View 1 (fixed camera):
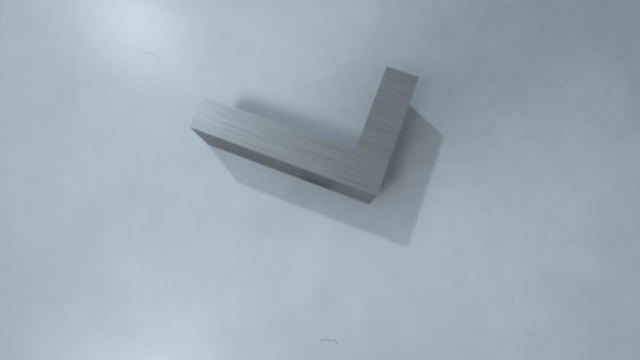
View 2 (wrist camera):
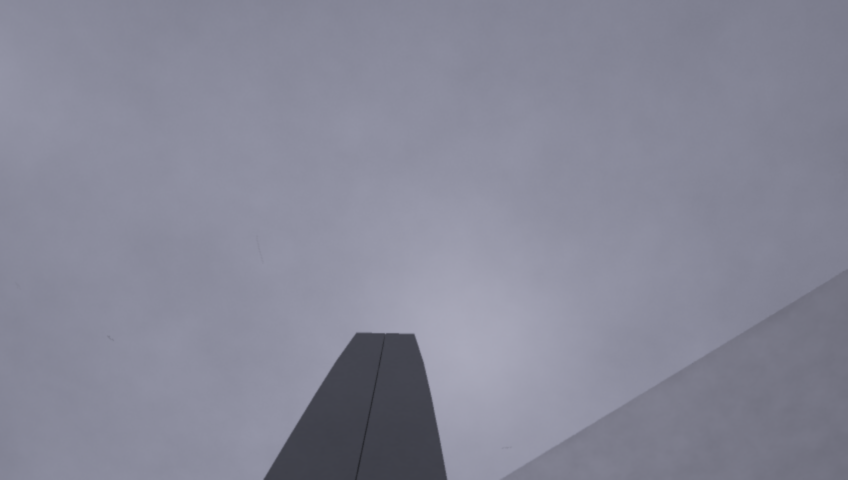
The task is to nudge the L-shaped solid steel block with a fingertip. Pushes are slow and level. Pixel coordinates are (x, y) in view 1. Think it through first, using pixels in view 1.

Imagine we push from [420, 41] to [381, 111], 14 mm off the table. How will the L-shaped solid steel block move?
Center of mass: [321, 143]
Looking along the push, its line passes 19 mm left of the center of mass.
Pushing on the left turns it clockwise.
Answer: It slides, and turns clockwise by about 10° (seen from above).
